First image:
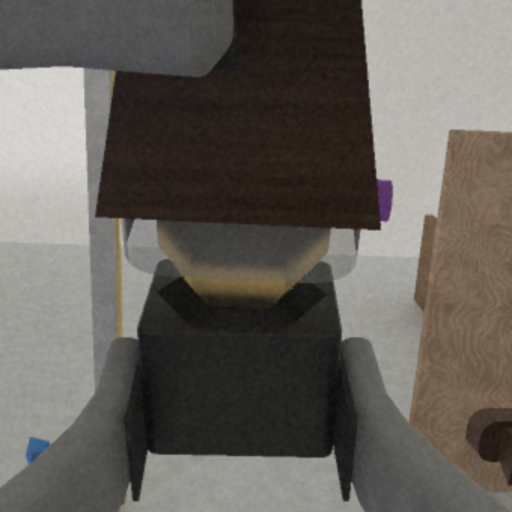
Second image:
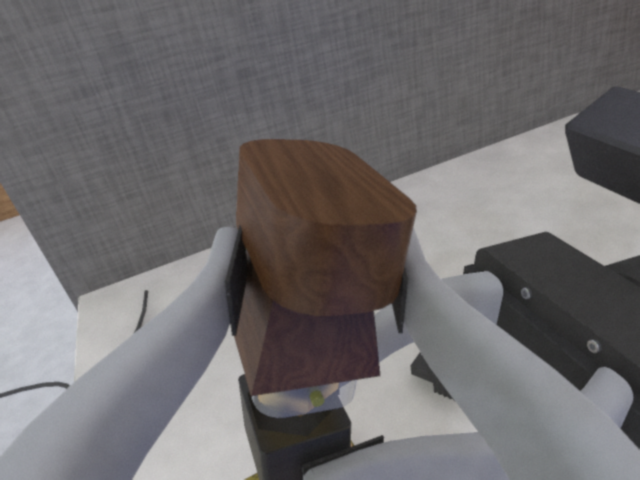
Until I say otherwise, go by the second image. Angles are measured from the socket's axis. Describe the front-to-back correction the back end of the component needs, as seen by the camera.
Leaning toward the camera
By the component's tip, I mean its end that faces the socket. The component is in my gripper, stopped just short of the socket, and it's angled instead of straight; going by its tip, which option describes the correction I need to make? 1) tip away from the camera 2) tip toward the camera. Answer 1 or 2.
1
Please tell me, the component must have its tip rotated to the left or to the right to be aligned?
To the right.
